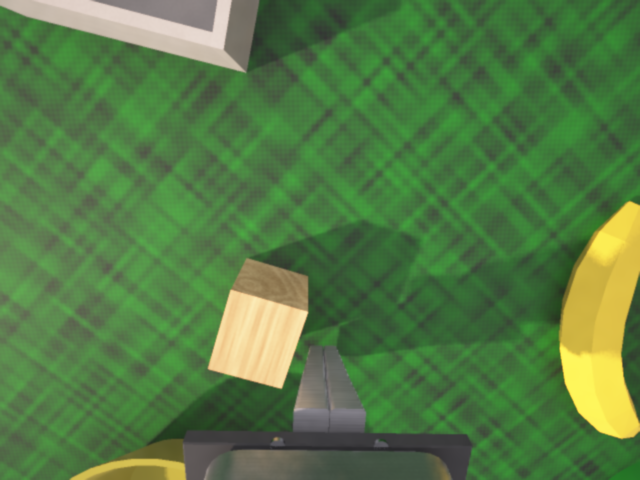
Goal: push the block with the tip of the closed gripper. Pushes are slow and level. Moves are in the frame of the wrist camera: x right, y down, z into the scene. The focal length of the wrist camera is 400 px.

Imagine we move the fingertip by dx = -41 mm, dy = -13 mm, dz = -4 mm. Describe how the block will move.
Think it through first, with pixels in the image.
The push goes from (322, 359) to (235, 335).
In the image, it goes mostly left.
The center of mass is at (262, 318). Projected to the push's height, it's at (265, 308).
The push's line passes below the center of mass.
Pushing left, below the center of mass, turns it clockwise.
Answer: It slides, and turns clockwise by about 65° (seen from above).
